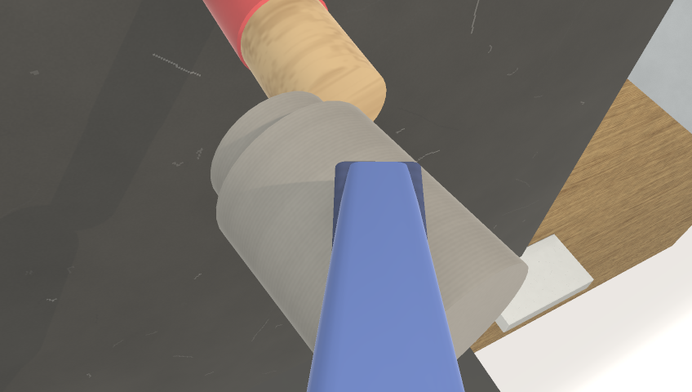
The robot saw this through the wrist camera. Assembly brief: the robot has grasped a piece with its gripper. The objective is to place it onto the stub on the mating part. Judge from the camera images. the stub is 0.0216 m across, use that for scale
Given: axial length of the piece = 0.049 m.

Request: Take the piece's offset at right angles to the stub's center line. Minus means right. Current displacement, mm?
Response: 15 mm
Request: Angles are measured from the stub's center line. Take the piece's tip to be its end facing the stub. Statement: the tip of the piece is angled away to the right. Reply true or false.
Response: false
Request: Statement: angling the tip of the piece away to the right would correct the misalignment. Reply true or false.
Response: true
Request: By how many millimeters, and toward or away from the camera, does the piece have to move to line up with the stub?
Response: 6 mm away from the camera.
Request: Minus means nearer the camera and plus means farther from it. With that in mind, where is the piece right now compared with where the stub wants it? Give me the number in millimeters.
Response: -6 mm
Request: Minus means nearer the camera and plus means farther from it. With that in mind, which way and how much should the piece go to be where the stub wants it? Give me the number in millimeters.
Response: +6 mm
